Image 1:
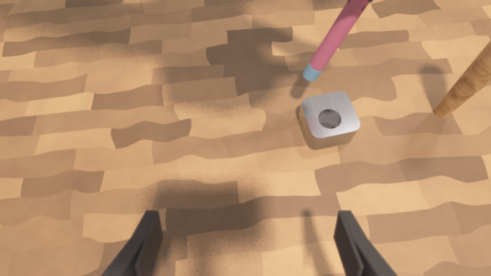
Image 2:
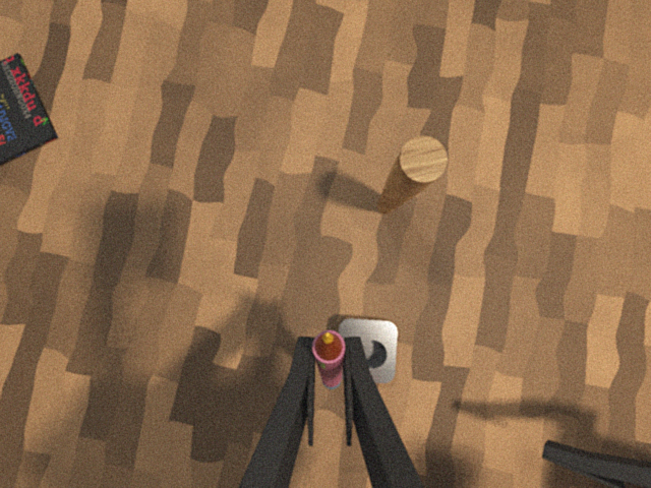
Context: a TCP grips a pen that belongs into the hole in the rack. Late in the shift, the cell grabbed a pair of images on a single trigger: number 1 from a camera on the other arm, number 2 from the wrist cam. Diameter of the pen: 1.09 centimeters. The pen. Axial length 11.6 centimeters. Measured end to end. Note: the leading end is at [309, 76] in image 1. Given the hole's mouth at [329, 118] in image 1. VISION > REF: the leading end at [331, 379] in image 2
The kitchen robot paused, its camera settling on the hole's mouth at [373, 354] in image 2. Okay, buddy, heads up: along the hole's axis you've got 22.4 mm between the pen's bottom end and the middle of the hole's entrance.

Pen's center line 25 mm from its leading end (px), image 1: [326, 50]
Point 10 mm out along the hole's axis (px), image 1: [332, 111]
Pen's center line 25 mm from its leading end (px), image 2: [330, 373]
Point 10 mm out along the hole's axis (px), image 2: [375, 357]
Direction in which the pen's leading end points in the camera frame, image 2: [0.02, 0.42, 0.91]
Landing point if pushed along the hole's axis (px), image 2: [331, 369]
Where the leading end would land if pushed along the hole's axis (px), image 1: [305, 94]
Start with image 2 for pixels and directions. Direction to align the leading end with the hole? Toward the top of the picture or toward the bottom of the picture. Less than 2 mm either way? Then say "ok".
Up
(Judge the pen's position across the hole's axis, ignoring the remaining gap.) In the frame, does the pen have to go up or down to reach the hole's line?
It has to go up in the frame.
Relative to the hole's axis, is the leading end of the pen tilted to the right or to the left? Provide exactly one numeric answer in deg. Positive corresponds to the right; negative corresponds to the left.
1
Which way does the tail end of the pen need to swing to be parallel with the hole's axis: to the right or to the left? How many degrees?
Right, 1 degree
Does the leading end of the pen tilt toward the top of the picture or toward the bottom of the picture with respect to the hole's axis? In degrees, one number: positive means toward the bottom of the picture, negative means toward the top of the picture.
20
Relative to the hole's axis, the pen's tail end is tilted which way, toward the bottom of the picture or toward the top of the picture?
Up
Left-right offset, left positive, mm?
26.2 mm
